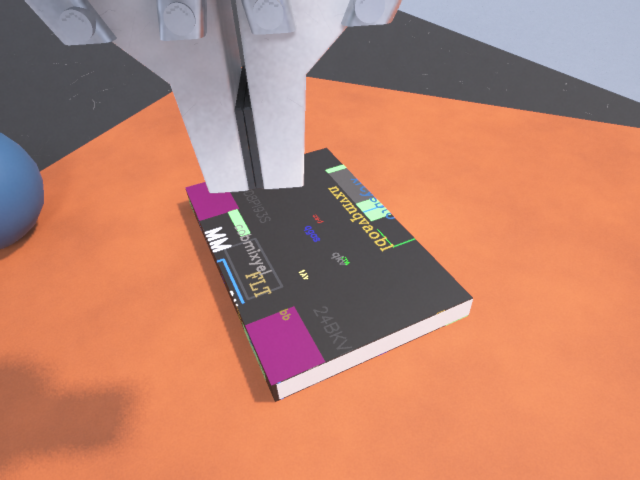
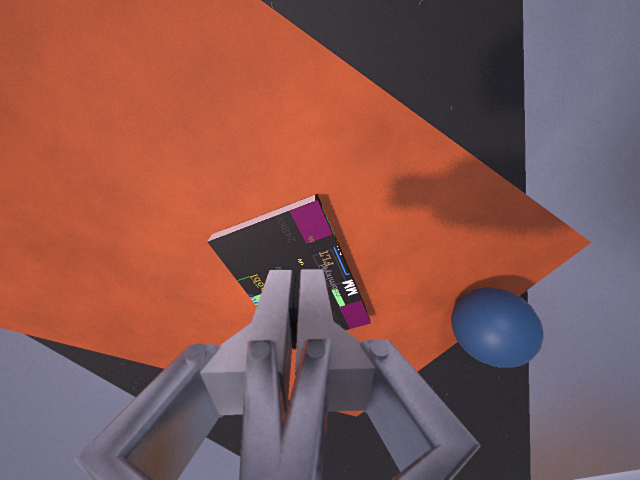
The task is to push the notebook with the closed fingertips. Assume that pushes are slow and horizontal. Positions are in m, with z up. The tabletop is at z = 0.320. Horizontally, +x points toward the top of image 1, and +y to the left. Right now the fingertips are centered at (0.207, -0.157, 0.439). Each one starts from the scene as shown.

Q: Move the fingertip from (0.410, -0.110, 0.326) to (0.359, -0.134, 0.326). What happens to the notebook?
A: It slides along with almost no turn.

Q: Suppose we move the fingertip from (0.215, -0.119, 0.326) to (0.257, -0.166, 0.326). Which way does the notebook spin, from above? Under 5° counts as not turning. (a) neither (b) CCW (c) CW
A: b

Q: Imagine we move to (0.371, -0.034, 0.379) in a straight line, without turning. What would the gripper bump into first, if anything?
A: Nothing

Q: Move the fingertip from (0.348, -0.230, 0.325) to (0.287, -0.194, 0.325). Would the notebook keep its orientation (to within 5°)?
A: No.

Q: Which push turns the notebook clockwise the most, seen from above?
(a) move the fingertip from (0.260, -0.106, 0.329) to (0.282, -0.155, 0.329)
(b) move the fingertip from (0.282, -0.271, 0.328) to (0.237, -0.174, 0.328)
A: (b)

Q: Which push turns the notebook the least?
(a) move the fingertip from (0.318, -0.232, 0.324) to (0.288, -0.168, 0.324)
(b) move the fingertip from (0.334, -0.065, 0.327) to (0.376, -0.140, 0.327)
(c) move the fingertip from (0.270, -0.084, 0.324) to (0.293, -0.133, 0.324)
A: (c)
